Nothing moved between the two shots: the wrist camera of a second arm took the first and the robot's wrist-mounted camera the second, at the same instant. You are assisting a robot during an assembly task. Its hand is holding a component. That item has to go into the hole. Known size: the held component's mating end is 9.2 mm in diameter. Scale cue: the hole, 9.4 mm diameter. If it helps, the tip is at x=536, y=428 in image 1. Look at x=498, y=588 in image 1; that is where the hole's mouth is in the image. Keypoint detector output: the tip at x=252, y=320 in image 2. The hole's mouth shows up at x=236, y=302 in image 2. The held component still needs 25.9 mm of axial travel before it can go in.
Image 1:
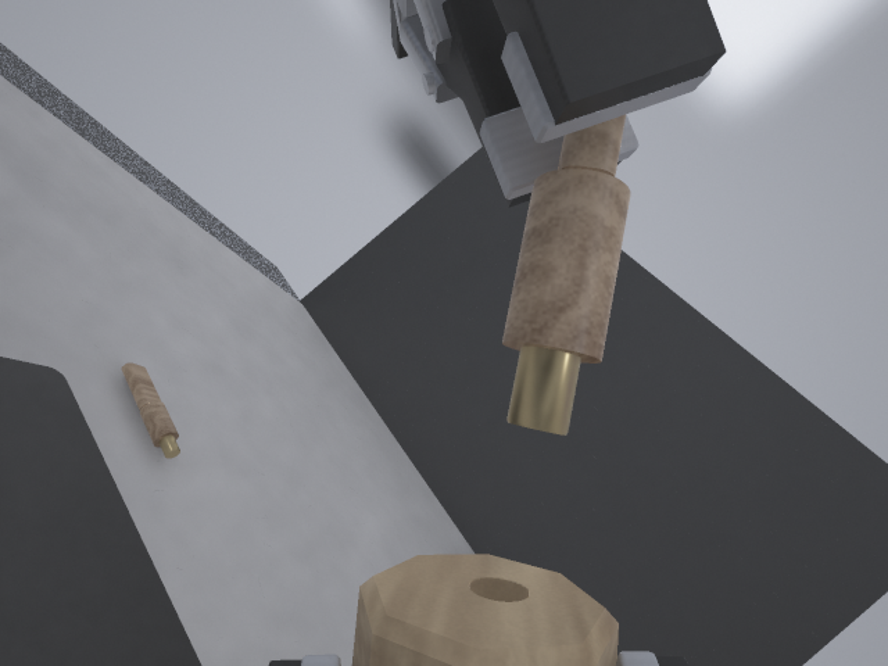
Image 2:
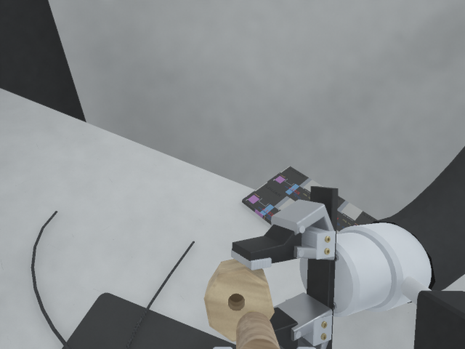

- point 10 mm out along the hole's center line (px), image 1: x=503, y=523
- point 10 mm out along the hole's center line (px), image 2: x=236, y=310
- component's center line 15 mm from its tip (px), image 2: x=255, y=334
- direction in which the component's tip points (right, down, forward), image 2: [0.02, 0.19, 0.98]
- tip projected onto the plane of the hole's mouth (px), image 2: x=249, y=297
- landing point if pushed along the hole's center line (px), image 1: x=525, y=610

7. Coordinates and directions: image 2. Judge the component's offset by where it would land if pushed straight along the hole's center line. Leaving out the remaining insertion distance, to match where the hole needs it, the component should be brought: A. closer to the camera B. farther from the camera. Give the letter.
B

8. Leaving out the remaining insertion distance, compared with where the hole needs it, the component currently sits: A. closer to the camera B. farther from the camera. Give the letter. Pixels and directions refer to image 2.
A

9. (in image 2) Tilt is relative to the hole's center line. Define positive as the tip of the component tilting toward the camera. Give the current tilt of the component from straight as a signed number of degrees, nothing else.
-7

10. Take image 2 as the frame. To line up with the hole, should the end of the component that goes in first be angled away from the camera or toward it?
toward
